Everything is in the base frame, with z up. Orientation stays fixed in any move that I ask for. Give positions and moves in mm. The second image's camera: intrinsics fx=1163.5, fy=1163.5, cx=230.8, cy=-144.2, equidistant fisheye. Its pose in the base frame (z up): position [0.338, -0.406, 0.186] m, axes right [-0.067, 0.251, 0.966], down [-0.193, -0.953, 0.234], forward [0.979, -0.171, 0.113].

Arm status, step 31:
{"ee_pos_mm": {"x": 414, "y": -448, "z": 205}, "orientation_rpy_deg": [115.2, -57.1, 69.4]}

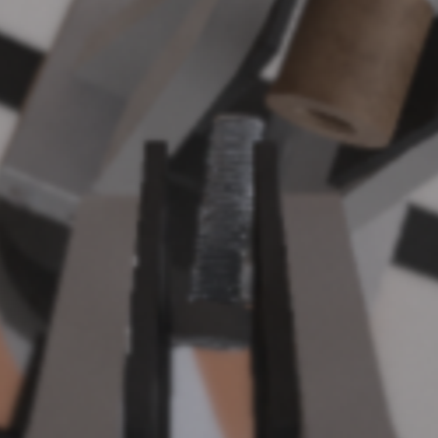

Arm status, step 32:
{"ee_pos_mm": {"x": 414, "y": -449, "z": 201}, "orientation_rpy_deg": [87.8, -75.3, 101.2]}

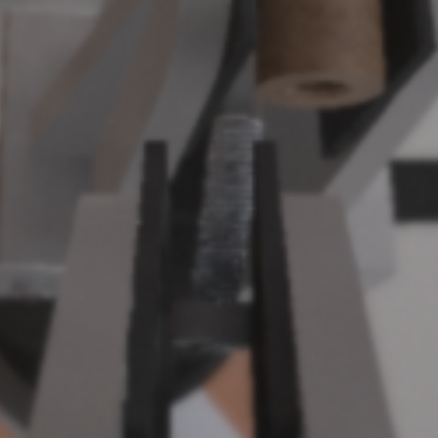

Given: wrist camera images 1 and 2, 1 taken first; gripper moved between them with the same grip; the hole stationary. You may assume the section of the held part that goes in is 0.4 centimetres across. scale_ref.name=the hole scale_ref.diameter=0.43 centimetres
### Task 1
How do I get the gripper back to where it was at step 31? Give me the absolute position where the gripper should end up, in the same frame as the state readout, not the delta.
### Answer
{"x": 414, "y": -448, "z": 205}

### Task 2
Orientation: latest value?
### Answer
[87.8, -75.3, 101.2]

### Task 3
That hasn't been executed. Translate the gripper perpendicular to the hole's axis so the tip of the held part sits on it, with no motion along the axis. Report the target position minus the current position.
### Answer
{"x": 0, "y": 2, "z": 6}

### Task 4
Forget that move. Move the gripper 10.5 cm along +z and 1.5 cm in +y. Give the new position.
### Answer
{"x": 414, "y": -434, "z": 306}
